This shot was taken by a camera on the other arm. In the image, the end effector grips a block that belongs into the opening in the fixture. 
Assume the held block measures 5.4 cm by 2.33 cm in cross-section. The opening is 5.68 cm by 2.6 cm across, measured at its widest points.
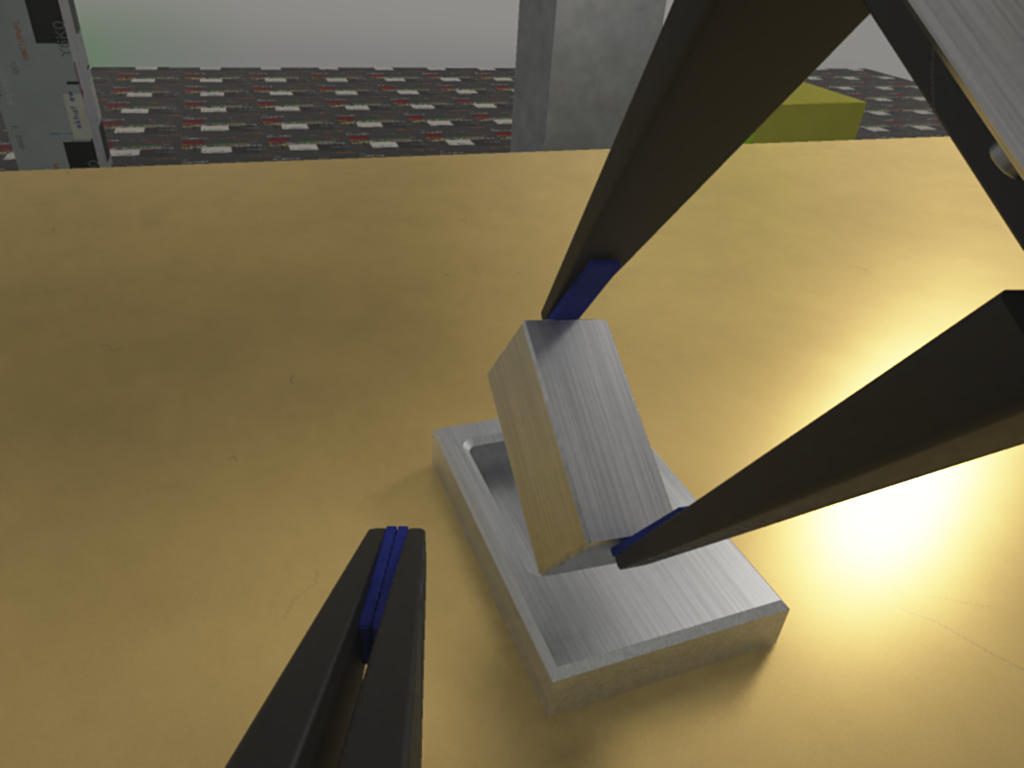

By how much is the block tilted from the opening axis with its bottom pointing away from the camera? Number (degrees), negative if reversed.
+24
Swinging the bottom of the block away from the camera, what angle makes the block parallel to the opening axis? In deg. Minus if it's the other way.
-24
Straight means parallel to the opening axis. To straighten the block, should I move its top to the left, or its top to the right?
Top to the left
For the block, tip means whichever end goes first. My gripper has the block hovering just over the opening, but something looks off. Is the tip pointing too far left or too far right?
Too far left.
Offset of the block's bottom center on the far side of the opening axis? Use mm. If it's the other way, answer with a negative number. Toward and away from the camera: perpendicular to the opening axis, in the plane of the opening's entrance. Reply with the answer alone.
-18.5
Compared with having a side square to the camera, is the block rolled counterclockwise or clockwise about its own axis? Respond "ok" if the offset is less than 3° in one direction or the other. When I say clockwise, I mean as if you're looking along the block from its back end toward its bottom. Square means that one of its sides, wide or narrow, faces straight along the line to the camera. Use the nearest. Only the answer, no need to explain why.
Clockwise
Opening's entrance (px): (539, 492)
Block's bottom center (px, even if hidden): (552, 464)
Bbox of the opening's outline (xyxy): [467, 428, 625, 572]
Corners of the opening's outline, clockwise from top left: (467, 442), (542, 428), (625, 550), (536, 572)
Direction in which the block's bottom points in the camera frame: [-0.36, 0.46, 0.81]
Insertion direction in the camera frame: [-0.06, 0.83, 0.55]
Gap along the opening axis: 25.8 mm
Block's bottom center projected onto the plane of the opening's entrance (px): (543, 538)
